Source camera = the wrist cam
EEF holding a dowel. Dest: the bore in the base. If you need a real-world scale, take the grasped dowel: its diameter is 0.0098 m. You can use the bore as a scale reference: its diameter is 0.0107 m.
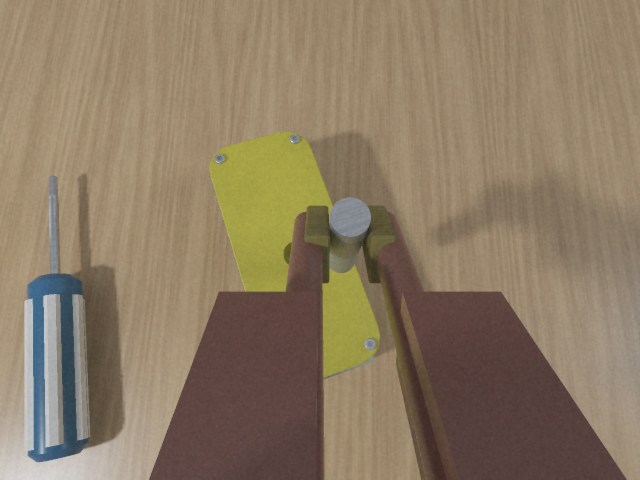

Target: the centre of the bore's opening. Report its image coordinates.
(297, 254)
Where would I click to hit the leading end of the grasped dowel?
(341, 259)
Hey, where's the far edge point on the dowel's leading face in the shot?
(344, 245)
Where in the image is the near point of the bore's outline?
(293, 267)
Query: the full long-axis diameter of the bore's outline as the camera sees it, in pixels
28
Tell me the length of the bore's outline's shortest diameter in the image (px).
27
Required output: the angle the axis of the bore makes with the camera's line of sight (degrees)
16.6
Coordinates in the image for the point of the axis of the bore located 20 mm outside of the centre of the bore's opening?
(298, 237)
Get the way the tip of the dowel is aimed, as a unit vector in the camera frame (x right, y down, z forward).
[0.00, 0.25, 0.97]
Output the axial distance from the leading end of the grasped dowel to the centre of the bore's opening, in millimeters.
17.6
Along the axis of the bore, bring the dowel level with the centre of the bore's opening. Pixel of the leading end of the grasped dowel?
(335, 271)
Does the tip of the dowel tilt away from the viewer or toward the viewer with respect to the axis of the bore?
Away
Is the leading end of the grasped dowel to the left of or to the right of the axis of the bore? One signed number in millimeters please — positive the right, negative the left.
15.8
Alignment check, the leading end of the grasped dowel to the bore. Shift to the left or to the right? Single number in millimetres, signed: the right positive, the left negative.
-15.8
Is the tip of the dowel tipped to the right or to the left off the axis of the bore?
Right
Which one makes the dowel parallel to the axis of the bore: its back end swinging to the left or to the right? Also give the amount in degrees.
3.2° right
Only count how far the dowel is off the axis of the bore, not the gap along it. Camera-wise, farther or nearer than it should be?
Nearer
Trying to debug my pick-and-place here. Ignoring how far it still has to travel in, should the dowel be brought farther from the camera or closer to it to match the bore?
Farther
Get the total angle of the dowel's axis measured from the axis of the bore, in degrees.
5.9
